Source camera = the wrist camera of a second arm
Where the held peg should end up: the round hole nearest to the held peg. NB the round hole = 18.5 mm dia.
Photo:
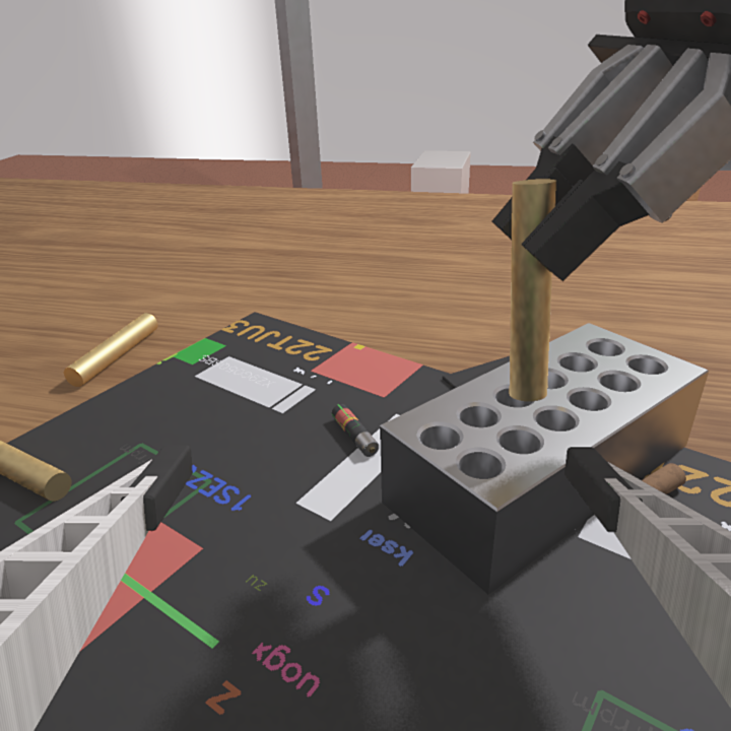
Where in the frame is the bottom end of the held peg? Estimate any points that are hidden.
x=528, y=393
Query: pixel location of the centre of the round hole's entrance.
x=520, y=439
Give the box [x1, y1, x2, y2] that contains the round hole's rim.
[499, 427, 541, 452]
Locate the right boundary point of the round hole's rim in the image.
x=541, y=442
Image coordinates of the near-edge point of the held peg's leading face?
x=526, y=401
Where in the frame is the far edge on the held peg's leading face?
x=529, y=386
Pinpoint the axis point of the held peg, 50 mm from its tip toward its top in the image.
x=531, y=279
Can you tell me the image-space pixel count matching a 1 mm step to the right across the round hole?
2.3
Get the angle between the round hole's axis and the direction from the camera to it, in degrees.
53°
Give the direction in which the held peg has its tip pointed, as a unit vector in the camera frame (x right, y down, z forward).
[0.08, 0.92, 0.39]
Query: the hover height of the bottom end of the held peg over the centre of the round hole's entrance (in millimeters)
26 mm
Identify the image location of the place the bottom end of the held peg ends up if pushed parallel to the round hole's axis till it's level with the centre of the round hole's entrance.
x=522, y=442
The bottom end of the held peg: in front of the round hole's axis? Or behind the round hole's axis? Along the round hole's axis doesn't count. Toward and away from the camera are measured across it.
In front
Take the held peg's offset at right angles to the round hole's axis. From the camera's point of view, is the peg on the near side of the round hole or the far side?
The near side.
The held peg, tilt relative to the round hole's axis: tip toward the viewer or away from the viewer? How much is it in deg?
Toward, 8°
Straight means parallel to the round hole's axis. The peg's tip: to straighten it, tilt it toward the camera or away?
Away, by 8°.
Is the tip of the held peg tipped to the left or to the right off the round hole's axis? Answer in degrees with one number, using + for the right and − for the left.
5
